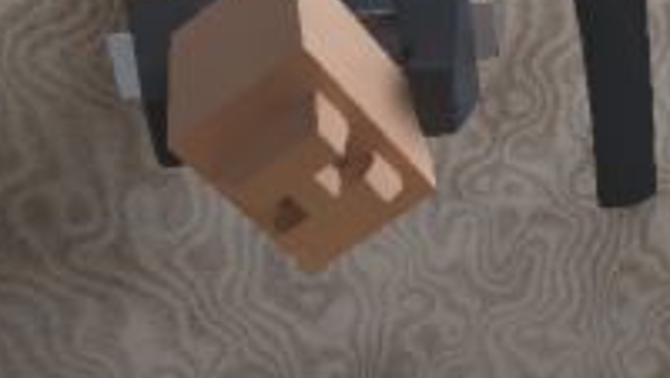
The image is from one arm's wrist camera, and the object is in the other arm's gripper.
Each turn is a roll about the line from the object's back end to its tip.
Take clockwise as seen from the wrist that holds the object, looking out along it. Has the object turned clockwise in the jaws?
Yes
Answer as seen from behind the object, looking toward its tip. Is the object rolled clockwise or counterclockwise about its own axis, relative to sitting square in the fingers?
Clockwise
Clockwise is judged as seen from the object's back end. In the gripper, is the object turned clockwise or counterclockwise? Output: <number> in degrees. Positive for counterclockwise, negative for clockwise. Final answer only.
-31
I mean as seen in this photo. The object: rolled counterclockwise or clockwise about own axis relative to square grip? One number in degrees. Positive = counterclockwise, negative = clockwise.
31
